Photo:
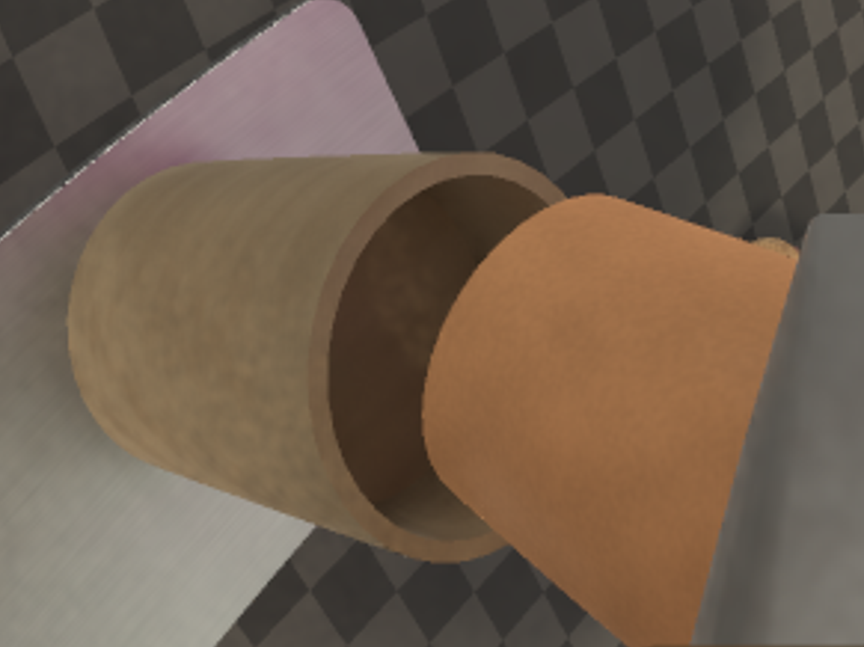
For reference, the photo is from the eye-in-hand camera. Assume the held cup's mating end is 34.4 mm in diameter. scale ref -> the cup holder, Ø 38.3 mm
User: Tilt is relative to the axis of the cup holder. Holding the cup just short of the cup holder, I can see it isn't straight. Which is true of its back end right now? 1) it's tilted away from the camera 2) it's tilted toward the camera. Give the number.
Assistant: 1
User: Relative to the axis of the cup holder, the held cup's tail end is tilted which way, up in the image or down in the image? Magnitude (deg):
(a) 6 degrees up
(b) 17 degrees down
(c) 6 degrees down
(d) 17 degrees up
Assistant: b
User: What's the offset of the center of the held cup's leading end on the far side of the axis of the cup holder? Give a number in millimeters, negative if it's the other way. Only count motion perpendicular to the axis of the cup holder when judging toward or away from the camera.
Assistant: 3.1
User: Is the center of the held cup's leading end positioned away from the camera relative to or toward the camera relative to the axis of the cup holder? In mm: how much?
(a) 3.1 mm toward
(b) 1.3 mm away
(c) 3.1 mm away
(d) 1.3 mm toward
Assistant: c
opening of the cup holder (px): [475, 360]
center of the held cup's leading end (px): [552, 354]
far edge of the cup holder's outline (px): [593, 377]
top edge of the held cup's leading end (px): [619, 198]
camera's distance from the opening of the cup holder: 12.5 cm
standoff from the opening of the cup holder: 7.8 mm
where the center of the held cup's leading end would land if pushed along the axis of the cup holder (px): [499, 346]
